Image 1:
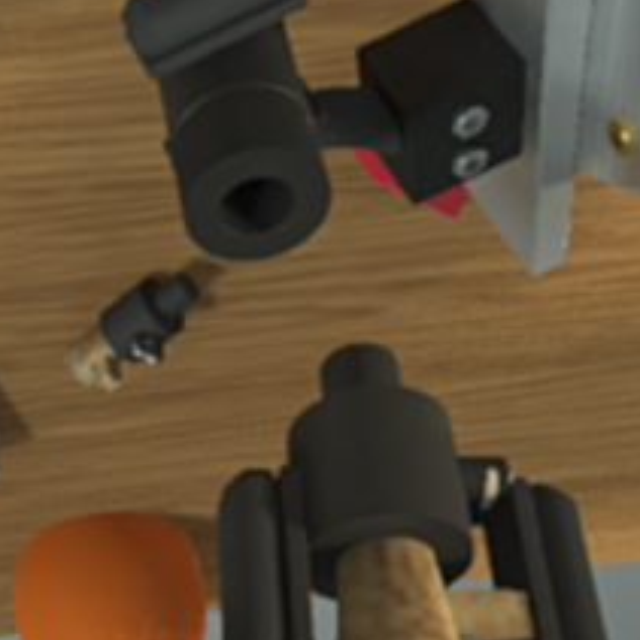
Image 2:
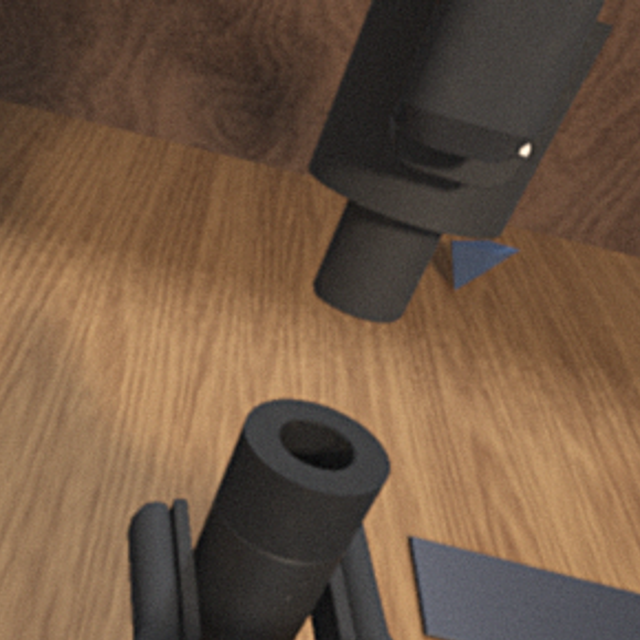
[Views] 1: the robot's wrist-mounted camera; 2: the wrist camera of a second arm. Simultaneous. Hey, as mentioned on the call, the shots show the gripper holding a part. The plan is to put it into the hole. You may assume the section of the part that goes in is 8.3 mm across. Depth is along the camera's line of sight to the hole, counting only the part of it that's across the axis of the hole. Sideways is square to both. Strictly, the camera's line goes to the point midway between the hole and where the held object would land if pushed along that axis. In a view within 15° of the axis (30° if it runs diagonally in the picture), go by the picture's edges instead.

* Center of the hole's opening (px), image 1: (257, 207)
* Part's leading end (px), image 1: (358, 367)
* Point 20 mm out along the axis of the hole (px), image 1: (289, 344)
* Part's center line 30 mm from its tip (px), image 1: (392, 617)
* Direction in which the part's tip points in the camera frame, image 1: [0.00, -0.82, 0.57]
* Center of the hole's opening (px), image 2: (317, 444)
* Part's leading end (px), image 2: (355, 302)
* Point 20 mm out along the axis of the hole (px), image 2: (395, 281)
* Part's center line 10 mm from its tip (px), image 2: (407, 188)
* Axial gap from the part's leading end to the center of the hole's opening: 2.0 cm
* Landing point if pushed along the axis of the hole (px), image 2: (277, 474)
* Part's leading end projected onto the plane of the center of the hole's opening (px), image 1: (320, 230)
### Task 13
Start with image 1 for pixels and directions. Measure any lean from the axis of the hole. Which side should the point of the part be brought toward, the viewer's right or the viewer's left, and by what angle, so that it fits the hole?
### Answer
The viewer's left, 5.7°
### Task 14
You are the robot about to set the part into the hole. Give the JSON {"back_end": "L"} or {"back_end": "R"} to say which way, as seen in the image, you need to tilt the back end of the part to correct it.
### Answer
{"back_end": "R"}
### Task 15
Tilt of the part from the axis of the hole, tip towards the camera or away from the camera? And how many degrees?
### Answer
Away, 3.3°
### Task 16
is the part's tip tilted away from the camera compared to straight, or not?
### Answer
yes
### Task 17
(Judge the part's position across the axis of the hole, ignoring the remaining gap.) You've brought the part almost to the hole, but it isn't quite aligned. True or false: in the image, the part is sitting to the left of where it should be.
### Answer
False
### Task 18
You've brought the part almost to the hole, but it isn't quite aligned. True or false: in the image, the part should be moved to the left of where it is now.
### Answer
True
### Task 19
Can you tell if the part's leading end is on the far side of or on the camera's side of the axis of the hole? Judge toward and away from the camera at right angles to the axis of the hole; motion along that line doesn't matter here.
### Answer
Far side
